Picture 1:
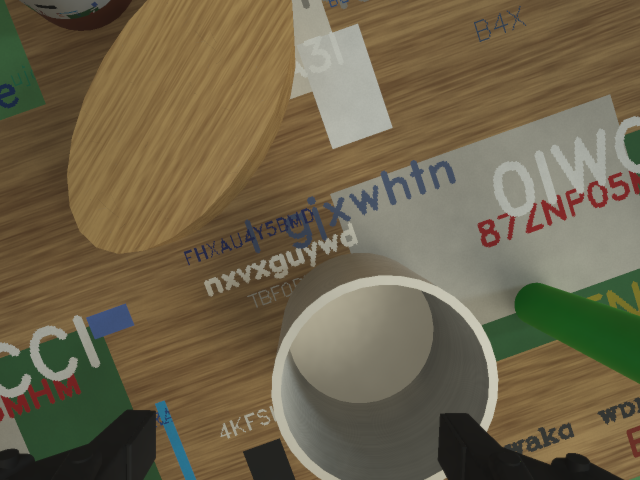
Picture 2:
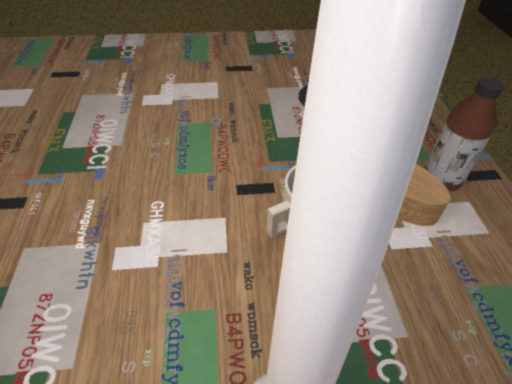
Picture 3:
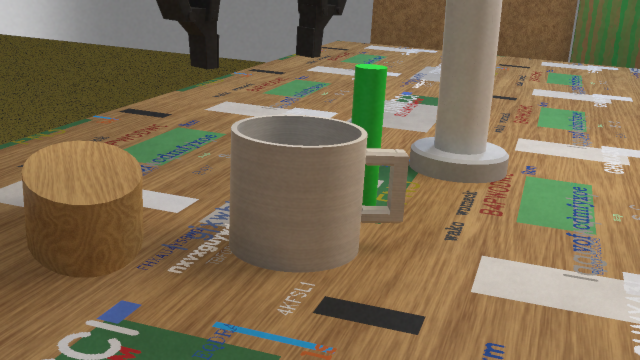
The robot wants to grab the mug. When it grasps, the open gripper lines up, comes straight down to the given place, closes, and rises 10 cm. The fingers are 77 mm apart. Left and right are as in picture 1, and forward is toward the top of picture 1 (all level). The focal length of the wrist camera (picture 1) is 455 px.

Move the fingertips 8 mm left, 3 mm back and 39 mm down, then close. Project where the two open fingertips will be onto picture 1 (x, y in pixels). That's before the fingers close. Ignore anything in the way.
[169, 387] and [384, 390]

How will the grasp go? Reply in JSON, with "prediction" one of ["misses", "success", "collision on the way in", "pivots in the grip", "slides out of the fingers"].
{"prediction": "misses"}

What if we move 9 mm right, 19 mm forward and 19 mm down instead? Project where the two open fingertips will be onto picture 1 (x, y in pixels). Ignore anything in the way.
[204, 342] and [451, 346]
